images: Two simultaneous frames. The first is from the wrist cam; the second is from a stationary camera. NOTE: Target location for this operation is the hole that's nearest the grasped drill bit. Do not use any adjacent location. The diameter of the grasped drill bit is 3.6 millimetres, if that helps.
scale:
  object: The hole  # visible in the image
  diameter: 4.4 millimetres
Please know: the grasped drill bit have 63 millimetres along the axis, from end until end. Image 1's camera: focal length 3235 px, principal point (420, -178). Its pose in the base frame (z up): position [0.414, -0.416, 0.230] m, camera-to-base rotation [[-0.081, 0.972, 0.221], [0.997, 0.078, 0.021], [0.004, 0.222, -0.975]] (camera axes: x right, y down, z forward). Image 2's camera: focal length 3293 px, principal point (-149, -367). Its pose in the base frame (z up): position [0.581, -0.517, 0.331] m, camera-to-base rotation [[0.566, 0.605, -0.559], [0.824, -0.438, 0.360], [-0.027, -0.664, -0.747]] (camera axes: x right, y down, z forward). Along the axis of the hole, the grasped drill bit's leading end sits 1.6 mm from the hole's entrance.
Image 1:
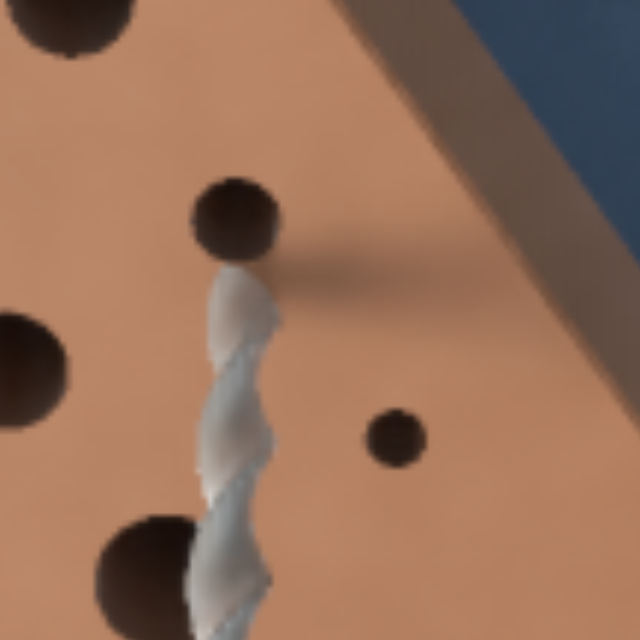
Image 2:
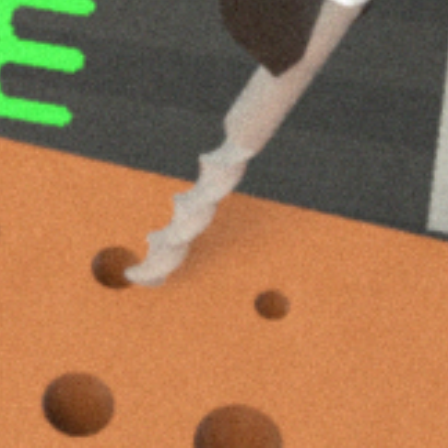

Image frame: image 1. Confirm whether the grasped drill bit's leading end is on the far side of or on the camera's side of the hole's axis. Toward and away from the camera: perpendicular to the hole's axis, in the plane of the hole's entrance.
far side
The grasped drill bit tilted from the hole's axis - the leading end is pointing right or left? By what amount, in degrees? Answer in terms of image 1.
2.8 deg left
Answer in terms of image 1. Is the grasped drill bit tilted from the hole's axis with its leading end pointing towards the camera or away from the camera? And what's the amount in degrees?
15.1 deg towards
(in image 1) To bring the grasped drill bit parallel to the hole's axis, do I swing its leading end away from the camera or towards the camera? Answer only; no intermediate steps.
away
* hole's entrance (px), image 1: (236, 221)
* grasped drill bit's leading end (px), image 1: (246, 289)
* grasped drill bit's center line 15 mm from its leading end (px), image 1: (234, 494)
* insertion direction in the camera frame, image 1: [0.00, -0.22, 0.98]
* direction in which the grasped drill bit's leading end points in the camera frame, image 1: [-0.01, -0.47, 0.88]
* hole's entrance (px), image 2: (116, 267)
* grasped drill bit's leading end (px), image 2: (144, 277)
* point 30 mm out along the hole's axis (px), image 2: (128, 72)
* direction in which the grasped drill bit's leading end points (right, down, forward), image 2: [-0.15, 0.50, 0.86]
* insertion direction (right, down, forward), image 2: [0.03, 0.66, 0.75]
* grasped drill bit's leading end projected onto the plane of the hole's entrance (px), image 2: (143, 286)
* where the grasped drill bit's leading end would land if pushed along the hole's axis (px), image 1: (248, 278)
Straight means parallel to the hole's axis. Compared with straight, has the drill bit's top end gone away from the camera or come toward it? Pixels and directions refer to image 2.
Toward
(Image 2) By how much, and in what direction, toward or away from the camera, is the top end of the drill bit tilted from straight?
10.4° toward the camera
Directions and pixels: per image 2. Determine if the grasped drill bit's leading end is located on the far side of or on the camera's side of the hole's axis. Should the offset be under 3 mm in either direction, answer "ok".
ok
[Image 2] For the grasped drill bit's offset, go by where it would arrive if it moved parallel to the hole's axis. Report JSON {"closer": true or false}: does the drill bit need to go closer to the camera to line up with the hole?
{"closer": false}
